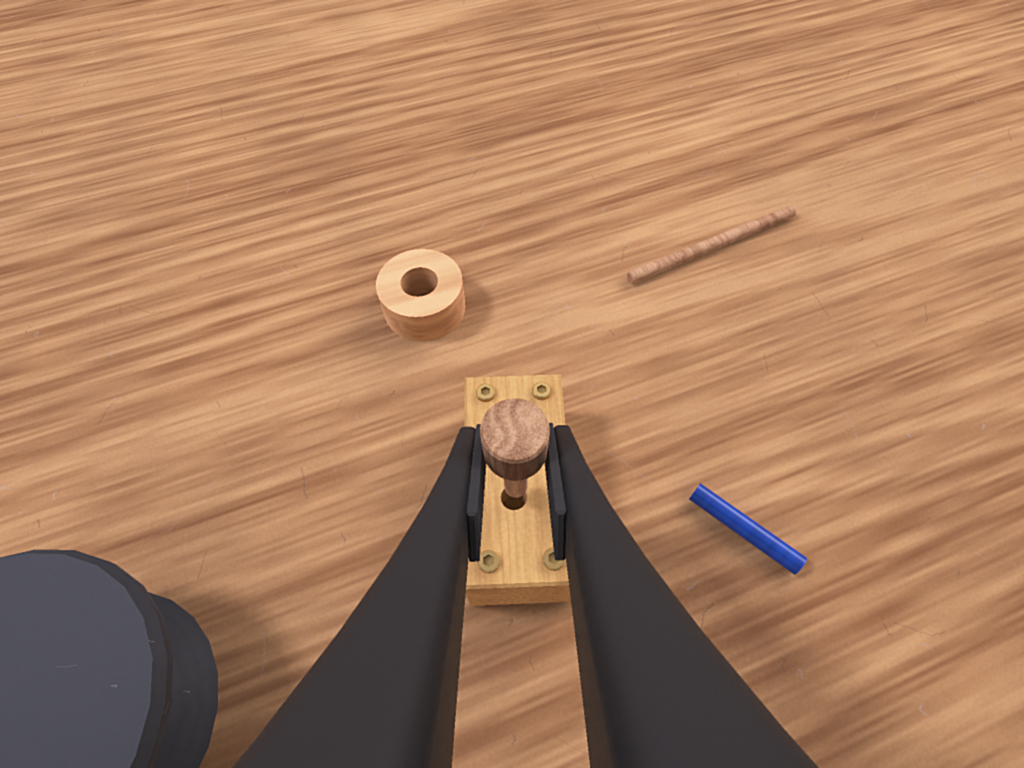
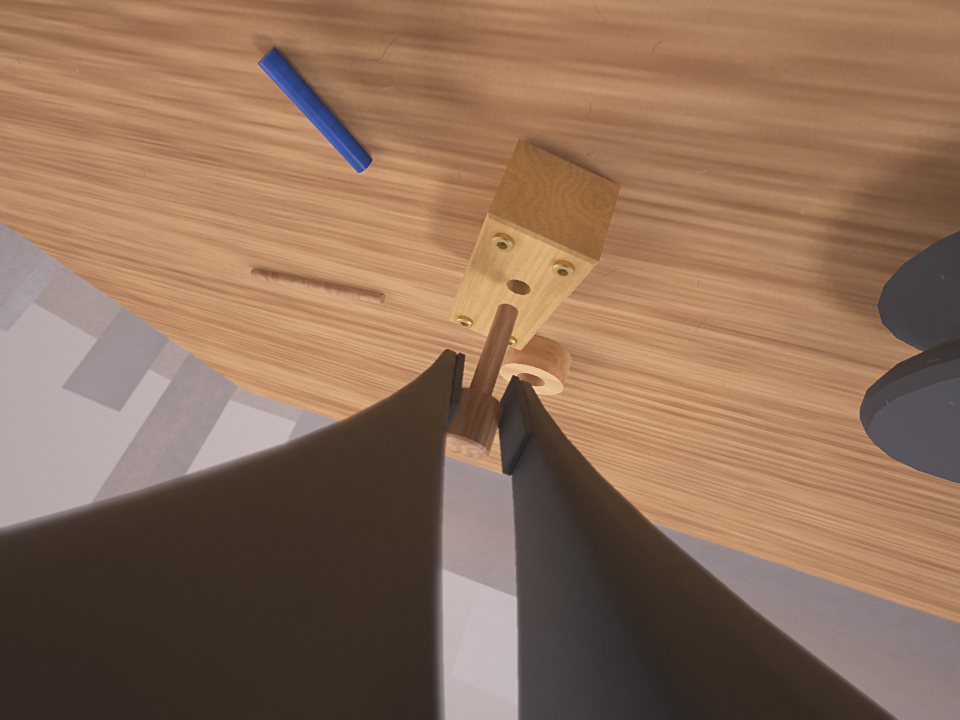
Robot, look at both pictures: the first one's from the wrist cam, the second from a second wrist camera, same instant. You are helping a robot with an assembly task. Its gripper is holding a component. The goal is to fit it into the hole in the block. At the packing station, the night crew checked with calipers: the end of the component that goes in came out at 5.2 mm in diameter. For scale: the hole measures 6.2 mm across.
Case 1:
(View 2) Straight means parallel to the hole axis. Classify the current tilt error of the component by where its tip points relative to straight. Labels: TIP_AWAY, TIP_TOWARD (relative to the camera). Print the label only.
TIP_AWAY
